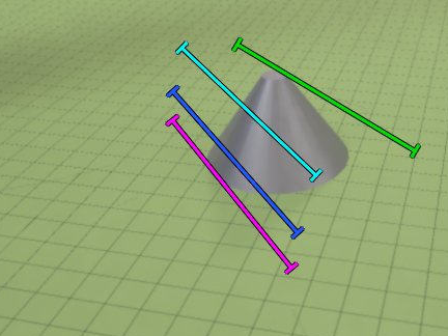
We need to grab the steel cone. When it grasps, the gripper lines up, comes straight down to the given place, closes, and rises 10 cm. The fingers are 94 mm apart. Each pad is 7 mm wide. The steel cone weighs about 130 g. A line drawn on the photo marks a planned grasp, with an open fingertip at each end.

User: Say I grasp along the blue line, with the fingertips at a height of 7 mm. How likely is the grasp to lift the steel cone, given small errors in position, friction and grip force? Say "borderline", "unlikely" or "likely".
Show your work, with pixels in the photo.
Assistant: Open fingertips: [172, 91] and [297, 232]
Way in: clear.
The fingers overlap it by 4 mm from their tips.
They meet a corner or a slope.
That's too steep for friction to hold.
Answer: unlikely
